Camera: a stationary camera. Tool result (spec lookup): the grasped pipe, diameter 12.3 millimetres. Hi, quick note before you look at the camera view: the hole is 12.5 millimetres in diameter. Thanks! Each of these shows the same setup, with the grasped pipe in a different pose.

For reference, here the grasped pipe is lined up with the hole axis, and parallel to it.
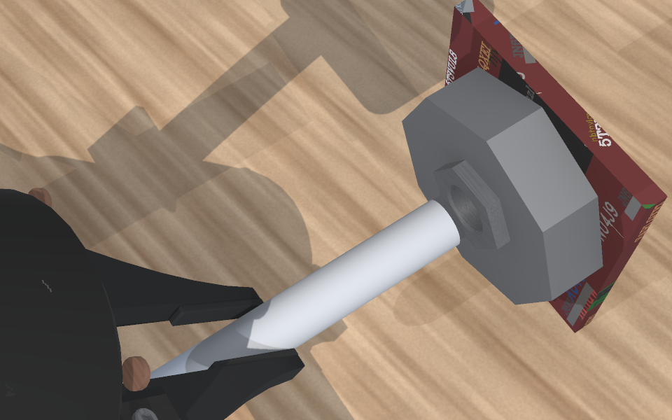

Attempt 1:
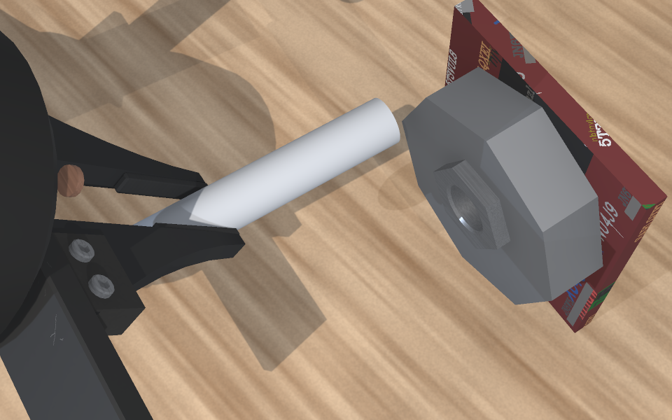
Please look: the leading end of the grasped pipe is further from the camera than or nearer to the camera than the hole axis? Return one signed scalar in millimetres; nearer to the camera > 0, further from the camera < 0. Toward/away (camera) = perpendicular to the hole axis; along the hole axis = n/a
-8
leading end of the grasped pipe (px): x=385, y=120

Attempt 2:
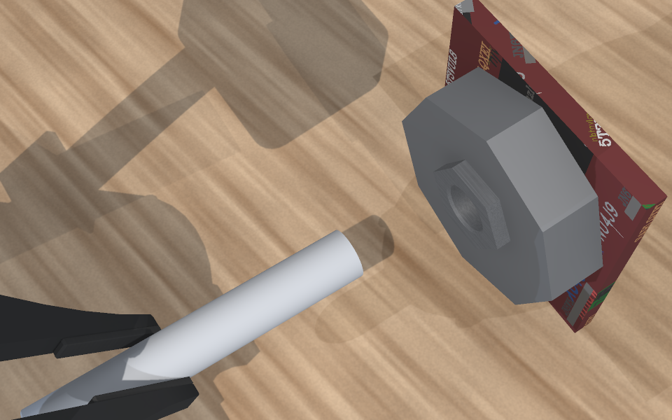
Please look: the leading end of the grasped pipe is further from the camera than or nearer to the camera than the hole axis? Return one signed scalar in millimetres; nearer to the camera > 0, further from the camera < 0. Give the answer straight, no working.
-4
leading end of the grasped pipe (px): x=348, y=253

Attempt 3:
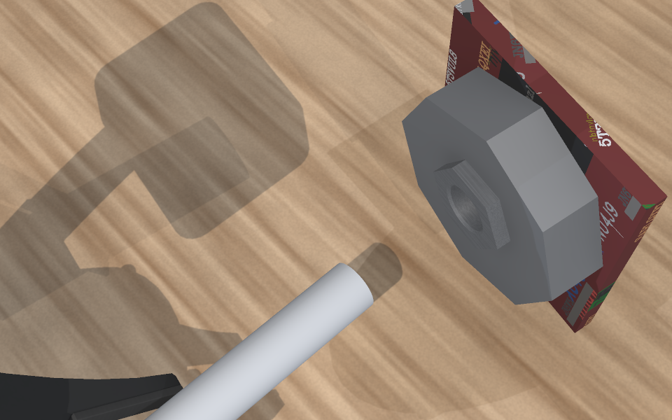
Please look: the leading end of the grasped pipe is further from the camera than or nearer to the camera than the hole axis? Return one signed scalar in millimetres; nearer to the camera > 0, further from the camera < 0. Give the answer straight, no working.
-3
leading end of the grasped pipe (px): x=354, y=284

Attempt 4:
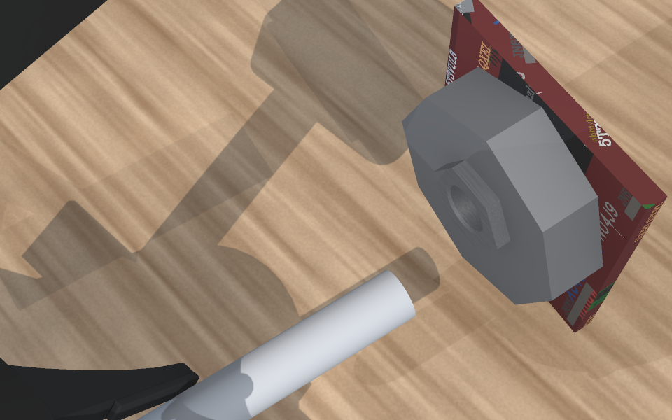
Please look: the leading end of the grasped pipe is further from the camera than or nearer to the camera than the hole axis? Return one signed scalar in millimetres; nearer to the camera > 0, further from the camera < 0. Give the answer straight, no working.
3
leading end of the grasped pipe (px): x=399, y=293

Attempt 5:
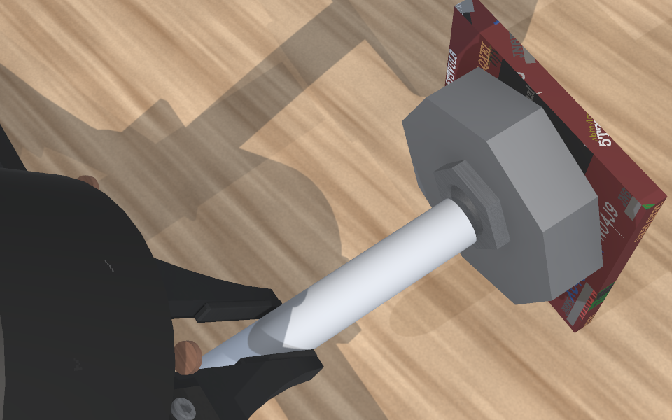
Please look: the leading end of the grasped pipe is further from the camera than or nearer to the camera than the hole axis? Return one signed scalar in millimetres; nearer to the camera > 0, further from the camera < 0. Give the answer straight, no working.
1
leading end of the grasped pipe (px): x=460, y=220

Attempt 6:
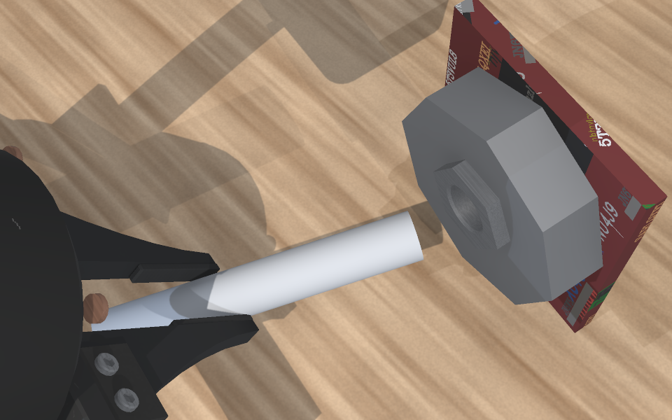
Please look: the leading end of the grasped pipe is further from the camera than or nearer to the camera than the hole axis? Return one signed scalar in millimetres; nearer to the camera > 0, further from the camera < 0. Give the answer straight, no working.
-6
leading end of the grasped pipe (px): x=415, y=235

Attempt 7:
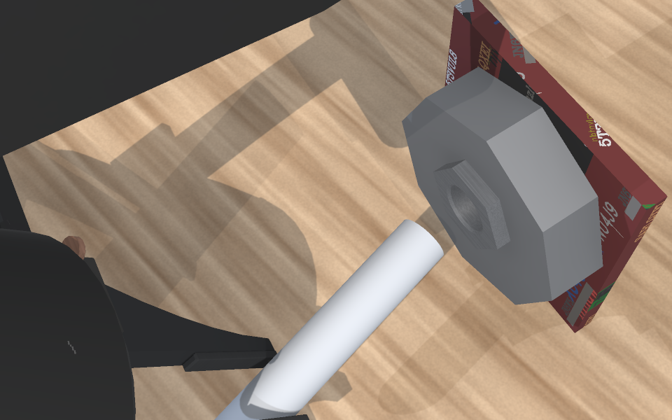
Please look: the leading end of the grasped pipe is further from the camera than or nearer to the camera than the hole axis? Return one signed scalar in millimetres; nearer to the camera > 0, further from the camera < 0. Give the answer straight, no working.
-1
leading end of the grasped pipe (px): x=423, y=238
